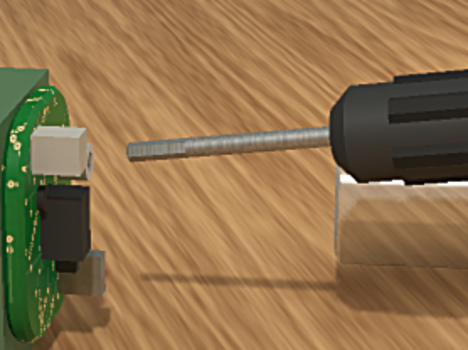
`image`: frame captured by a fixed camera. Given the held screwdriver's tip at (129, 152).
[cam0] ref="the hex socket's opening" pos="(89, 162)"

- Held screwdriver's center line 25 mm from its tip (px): (279, 140)
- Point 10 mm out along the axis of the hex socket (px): (150, 165)
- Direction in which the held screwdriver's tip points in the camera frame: [-0.91, 0.08, 0.41]
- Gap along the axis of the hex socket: 6.5 mm
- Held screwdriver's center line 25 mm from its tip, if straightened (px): (284, 160)
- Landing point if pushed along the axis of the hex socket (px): (89, 150)
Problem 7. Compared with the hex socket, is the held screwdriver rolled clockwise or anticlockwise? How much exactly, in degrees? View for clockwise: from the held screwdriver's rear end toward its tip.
Hard to tell from this view: somewhere between 23 deg clockwise and 17 deg anticlockwise. A closer look or another angle would help.
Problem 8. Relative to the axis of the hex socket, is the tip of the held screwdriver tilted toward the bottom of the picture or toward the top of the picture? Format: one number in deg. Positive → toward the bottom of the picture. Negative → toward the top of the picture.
+7
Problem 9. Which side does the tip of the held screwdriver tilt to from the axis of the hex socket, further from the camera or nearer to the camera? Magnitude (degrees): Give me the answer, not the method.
9 deg further
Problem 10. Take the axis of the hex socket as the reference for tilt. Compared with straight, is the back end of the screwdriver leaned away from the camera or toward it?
Toward the camera
